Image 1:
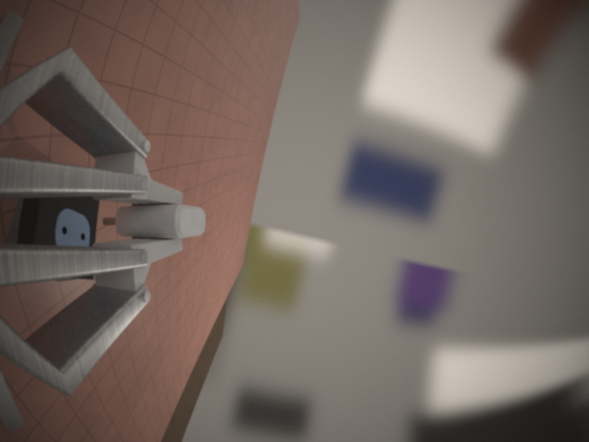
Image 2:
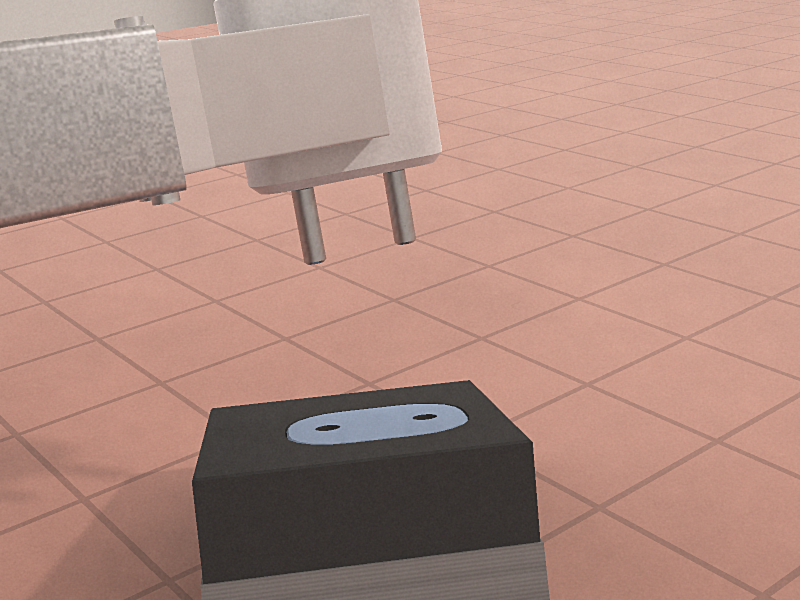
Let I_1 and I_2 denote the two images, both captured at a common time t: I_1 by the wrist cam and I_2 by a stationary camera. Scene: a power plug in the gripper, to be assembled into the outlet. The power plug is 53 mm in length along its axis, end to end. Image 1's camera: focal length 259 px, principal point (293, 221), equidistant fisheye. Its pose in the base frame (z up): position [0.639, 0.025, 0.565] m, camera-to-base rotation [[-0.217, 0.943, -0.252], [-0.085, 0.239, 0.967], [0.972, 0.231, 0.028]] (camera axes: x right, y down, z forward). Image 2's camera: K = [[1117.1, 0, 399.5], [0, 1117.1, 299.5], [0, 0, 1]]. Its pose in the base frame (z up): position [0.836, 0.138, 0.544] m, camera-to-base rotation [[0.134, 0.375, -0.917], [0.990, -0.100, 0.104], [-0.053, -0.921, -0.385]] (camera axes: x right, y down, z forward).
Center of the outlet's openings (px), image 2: (376, 422)
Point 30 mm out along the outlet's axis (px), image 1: (109, 232)
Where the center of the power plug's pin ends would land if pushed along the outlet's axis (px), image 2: (376, 415)
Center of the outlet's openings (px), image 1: (74, 233)
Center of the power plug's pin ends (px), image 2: (361, 252)

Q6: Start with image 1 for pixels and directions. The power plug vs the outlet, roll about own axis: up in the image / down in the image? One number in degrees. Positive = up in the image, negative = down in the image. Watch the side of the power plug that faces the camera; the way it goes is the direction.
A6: -14

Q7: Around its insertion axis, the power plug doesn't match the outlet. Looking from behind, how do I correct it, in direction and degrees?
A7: Clockwise by 14°
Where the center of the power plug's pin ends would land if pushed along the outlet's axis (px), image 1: (75, 223)

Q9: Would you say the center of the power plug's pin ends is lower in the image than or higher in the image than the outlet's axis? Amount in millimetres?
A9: Higher, 6.3 mm

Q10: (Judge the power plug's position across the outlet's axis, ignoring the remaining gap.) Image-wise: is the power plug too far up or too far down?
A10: Too far up
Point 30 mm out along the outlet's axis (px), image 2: (362, 269)

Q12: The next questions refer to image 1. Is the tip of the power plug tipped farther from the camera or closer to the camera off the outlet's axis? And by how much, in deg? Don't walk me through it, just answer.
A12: Farther, 6 degrees

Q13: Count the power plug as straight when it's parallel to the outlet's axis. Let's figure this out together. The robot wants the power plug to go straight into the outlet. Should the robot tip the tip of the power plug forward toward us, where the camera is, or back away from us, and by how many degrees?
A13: Forward toward us, 6 degrees.
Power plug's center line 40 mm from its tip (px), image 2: (325, 47)
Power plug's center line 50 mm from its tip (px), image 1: (189, 221)

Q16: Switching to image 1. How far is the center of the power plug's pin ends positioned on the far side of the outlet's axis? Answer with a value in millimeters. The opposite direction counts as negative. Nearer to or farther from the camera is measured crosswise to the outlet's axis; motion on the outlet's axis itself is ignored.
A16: 2.2

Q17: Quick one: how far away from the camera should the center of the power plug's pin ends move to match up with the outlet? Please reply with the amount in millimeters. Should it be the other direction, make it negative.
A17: -2.2
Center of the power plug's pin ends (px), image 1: (114, 221)

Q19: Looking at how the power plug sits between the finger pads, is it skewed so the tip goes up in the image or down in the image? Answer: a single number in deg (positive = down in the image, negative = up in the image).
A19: 0

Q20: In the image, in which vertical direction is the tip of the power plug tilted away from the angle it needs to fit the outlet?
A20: Up

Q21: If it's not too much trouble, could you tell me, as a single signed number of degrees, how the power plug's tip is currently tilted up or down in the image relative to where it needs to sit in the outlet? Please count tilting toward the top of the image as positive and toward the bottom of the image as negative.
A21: +2°
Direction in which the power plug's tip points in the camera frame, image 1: [-1.00, 0.00, 0.00]

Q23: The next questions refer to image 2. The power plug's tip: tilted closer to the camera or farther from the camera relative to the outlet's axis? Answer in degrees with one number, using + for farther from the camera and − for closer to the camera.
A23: 4

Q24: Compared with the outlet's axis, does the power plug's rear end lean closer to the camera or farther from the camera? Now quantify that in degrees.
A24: Closer, 4 degrees
